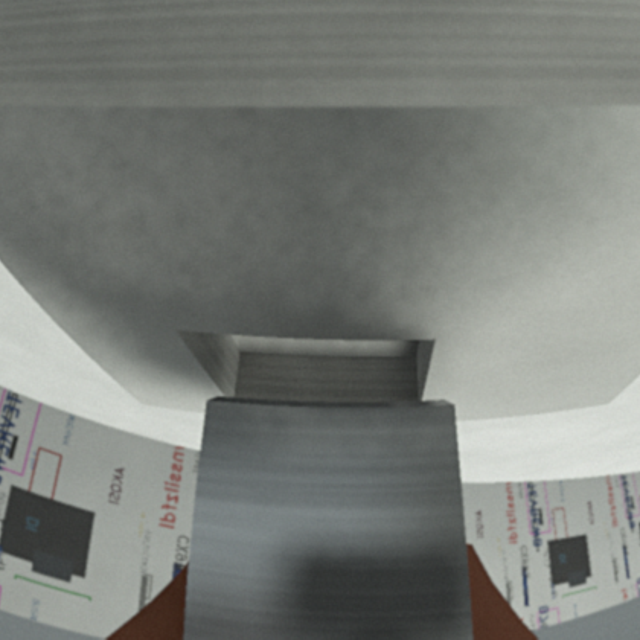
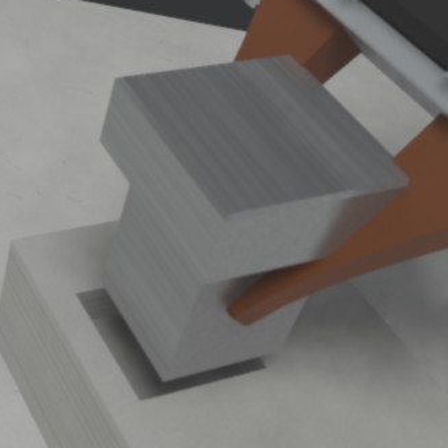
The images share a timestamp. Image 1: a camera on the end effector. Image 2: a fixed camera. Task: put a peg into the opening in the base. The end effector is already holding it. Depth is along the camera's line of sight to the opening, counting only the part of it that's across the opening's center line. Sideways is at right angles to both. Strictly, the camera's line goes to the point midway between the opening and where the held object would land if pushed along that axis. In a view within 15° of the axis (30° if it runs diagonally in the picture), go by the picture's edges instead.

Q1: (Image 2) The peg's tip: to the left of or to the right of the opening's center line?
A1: right
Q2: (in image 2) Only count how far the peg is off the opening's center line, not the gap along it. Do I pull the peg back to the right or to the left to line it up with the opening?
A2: left
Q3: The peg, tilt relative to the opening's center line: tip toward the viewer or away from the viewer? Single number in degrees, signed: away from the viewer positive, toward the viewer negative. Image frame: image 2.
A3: +1
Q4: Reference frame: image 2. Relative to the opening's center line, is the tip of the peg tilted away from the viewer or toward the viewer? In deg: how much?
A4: 1° away
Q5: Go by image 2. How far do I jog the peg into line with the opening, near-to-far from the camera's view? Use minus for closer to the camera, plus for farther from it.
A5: +2.5 mm
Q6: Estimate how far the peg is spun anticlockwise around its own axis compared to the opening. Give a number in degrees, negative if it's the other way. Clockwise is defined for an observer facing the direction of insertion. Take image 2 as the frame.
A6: 0
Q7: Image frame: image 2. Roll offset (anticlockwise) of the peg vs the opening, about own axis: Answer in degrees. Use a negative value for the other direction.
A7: 0
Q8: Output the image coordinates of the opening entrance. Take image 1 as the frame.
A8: (314, 382)
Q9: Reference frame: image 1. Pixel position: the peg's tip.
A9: (337, 428)
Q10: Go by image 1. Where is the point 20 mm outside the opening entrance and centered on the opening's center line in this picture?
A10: (308, 495)
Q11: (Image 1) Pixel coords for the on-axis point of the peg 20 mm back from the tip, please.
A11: (336, 546)
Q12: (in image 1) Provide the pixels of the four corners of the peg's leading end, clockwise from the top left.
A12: (217, 395), (444, 399), (427, 445), (260, 443)
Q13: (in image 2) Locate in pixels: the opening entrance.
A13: (169, 330)
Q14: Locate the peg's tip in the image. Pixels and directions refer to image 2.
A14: (187, 319)
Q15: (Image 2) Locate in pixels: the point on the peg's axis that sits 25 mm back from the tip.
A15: (215, 249)
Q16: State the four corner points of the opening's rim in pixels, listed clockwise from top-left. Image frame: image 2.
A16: (75, 293), (194, 268), (267, 368), (140, 401)
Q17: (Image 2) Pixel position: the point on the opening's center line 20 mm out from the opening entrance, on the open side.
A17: (189, 276)
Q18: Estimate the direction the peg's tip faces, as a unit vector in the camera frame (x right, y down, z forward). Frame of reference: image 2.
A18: [-0.13, 0.70, 0.71]
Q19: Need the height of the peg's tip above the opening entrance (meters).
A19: 0.0084
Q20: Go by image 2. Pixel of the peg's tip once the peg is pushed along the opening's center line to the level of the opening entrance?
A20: (179, 341)
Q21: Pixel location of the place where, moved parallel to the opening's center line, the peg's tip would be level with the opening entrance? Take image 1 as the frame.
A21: (338, 381)
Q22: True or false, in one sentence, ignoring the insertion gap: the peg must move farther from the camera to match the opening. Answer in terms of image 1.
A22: True, it must move farther from the camera.
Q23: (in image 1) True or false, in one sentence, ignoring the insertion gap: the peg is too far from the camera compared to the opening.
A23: False, it is not too far from the camera.
